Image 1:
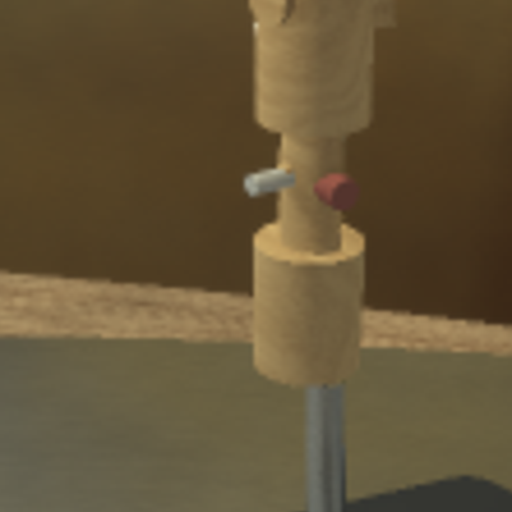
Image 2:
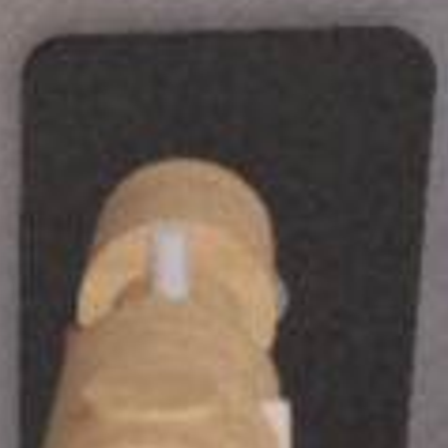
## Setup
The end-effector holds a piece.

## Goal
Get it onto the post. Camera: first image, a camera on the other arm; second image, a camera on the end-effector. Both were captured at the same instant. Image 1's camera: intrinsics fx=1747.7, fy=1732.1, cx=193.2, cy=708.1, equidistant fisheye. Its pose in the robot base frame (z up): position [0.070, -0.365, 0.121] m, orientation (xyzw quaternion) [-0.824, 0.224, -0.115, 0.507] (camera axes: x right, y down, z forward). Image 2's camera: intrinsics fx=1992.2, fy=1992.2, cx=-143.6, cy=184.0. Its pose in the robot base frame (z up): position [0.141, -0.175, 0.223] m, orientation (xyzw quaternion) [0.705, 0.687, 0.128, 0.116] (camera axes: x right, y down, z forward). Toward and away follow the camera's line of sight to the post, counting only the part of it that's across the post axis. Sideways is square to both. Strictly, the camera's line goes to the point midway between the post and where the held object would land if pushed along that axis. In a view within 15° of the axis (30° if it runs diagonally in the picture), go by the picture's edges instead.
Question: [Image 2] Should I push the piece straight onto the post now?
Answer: No. Swing the piece's tail end 8° right and 9° farther from the camera, pivoting on its leading end. Shift the piece 3.8 mm right and 12.2 mm farther from the camera. Then slide it straight on.

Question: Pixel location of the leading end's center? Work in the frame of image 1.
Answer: (306, 362)

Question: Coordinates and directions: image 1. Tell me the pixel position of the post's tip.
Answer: (324, 381)

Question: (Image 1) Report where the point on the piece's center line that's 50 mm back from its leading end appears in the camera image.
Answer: (314, 61)

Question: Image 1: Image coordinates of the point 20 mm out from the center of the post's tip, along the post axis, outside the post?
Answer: (323, 264)

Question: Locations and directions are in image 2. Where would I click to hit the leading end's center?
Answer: (183, 242)

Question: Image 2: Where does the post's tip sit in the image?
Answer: (256, 300)

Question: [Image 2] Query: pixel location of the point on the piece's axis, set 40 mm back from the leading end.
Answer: (168, 393)

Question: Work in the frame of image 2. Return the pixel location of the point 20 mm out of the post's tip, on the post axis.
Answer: (301, 386)

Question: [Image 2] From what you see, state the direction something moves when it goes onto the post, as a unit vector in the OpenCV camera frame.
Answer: [-0.02, -0.34, 0.94]

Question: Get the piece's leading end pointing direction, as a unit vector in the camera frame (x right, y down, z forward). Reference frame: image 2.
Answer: [0.18, -0.26, 0.95]

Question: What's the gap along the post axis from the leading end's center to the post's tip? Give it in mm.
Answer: 6.9 mm

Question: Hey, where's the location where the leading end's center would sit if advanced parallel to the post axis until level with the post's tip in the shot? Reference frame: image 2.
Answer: (171, 217)

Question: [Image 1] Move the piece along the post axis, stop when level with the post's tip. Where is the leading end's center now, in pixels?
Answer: (306, 403)
